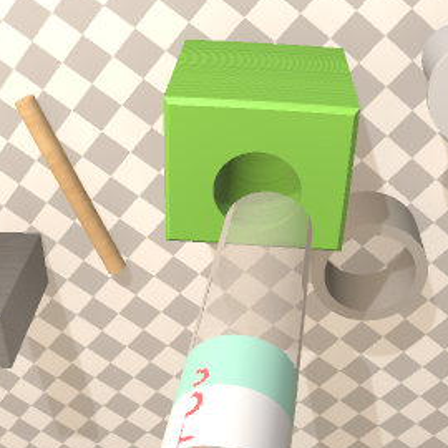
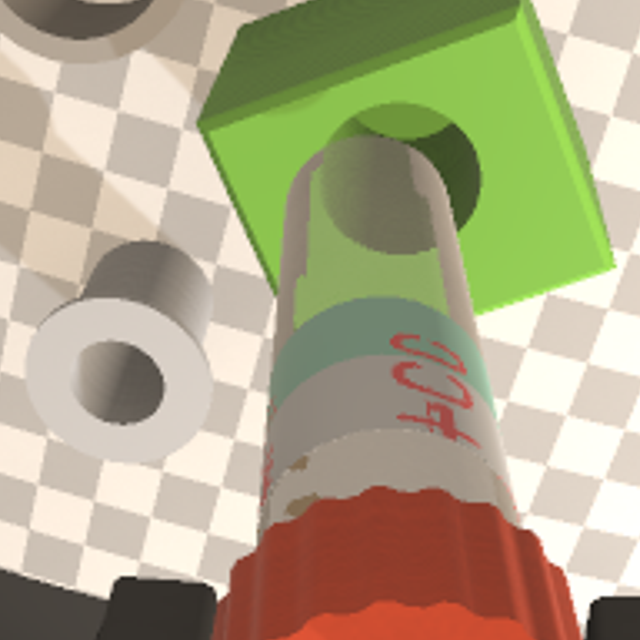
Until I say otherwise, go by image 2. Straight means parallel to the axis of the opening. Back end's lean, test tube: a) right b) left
a
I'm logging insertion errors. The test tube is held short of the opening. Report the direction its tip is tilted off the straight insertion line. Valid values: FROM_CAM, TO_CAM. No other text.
FROM_CAM
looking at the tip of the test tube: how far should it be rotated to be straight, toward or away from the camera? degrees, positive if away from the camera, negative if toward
-3°
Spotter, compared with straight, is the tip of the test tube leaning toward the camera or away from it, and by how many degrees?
Away from the camera, 3°
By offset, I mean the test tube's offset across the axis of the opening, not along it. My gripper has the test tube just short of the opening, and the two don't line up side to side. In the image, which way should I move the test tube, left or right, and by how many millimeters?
Right, 4 mm
